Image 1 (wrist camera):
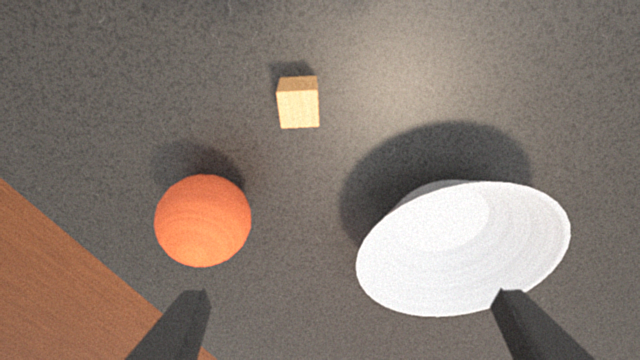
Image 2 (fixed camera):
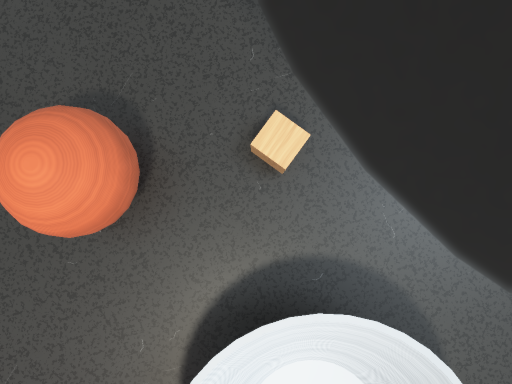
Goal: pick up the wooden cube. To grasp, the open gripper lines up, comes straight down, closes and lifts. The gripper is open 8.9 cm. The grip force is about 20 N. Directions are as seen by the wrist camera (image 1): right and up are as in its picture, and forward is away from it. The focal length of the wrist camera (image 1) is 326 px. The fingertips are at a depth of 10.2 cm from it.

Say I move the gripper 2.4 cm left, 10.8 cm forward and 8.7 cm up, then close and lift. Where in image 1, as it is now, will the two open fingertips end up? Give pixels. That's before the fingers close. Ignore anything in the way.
(228, 102) and (366, 102)

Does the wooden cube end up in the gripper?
Yes
